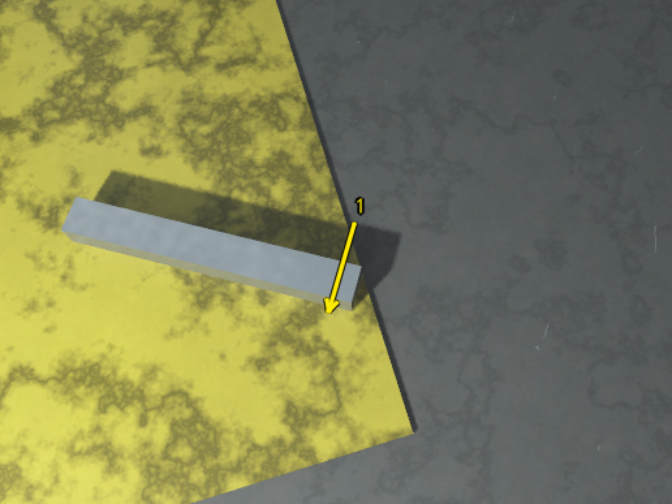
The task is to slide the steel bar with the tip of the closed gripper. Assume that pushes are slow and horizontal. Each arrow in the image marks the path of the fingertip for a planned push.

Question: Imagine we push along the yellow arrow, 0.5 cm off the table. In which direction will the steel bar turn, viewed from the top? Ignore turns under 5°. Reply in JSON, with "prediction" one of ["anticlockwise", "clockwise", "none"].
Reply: {"prediction": "clockwise"}
